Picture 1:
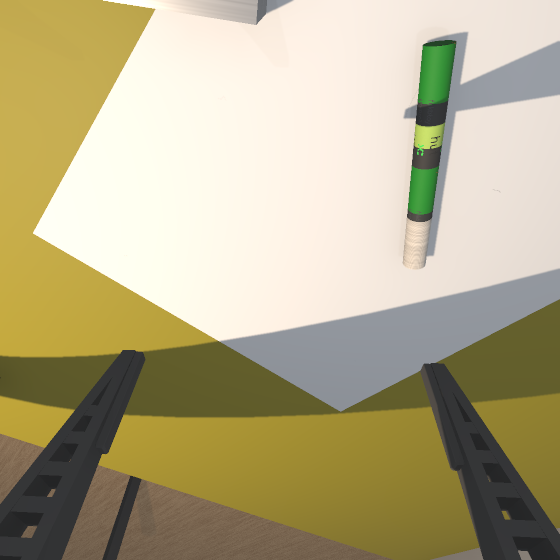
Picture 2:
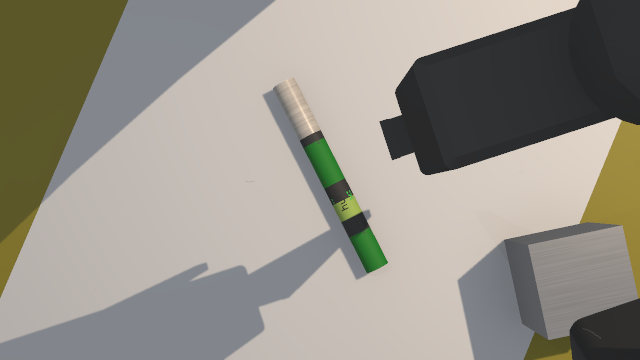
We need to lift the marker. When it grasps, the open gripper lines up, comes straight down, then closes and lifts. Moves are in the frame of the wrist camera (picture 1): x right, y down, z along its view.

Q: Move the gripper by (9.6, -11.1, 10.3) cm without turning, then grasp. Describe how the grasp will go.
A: It's held firmly, and lifts cleanly.

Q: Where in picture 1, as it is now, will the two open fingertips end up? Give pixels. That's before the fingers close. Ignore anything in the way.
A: (371, 132) and (518, 137)

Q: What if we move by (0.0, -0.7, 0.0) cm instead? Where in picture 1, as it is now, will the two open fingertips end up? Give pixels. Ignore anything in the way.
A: (144, 332) and (421, 343)
